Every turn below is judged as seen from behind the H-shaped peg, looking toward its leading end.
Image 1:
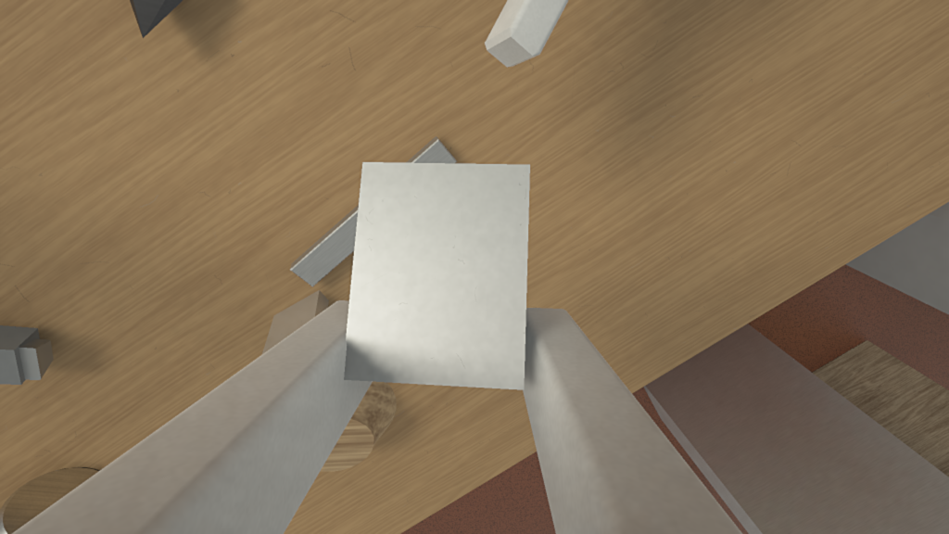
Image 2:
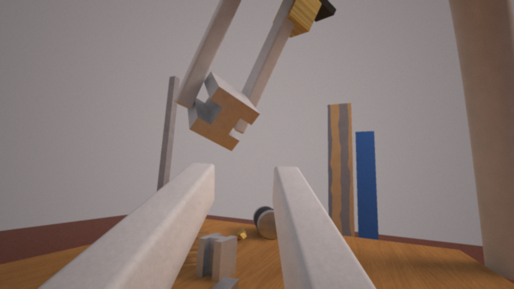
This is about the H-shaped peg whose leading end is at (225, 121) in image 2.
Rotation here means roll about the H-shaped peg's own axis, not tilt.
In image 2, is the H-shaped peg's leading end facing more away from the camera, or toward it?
toward
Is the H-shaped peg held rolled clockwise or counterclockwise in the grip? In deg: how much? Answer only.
counterclockwise, 4.8°
